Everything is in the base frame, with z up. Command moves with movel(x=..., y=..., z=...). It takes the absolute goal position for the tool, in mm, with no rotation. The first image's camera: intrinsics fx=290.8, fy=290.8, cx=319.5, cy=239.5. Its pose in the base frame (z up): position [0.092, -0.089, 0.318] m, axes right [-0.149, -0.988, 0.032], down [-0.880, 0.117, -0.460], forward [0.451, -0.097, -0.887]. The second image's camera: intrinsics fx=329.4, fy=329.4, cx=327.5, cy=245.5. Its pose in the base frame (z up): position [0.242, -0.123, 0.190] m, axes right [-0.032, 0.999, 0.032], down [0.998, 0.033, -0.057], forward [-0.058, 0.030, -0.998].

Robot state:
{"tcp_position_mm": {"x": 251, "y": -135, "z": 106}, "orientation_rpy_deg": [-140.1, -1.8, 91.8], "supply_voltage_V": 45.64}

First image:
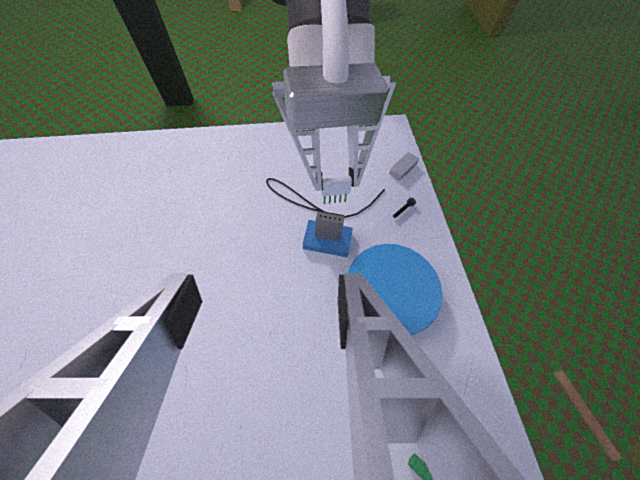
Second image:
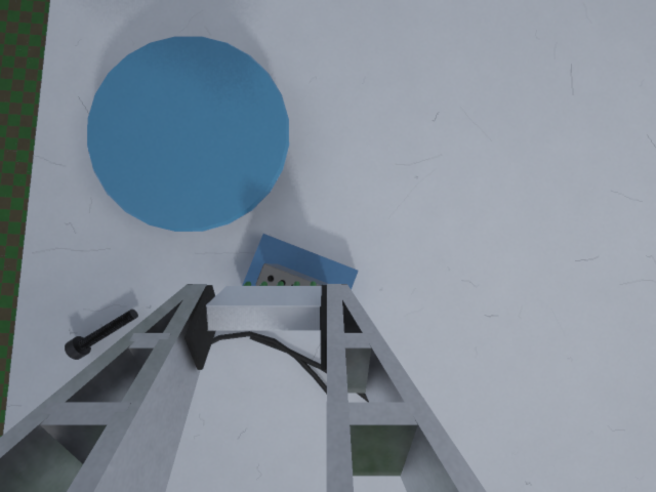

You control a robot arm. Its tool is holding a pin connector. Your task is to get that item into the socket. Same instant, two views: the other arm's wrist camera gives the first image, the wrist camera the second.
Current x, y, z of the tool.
{"x": 251, "y": -135, "z": 106}
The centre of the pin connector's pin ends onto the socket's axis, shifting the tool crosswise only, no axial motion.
movel(x=254, y=-133, z=106)
